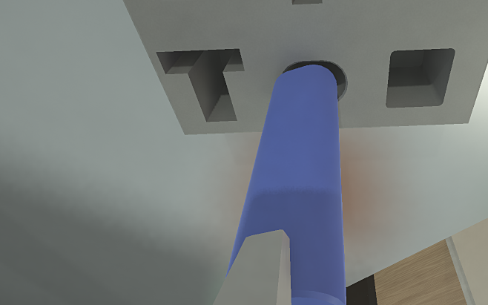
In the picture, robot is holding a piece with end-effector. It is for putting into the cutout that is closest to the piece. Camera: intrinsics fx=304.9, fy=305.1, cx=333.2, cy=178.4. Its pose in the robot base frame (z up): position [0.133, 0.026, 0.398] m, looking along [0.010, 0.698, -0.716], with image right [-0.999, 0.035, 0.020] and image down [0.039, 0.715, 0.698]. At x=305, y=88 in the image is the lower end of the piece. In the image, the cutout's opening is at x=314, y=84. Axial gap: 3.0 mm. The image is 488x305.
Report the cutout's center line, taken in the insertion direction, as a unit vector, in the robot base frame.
[0.00, 0.00, -1.00]

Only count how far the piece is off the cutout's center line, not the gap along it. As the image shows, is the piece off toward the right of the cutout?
No

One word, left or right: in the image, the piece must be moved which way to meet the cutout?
right

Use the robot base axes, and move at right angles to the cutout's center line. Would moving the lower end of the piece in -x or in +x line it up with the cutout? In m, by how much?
-x, 0.0048 m

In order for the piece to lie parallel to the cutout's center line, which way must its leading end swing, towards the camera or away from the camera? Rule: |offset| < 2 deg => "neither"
neither

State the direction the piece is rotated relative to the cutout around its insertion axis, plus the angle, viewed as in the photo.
counterclockwise, 15°

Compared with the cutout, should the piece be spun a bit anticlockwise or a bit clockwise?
clockwise

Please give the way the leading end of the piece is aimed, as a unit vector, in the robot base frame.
[-0.01, -0.02, -1.00]

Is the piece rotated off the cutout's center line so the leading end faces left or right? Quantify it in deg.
0 deg

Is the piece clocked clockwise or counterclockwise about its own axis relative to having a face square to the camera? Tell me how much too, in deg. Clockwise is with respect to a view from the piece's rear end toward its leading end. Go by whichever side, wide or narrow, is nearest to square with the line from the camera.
counterclockwise, 26 deg

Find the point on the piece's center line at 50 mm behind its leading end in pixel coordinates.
x=299, y=145

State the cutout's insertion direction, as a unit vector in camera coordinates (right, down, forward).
[-0.02, -0.70, 0.72]

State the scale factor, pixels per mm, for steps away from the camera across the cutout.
1.7

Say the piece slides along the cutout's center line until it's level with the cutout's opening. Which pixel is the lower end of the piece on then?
x=305, y=85
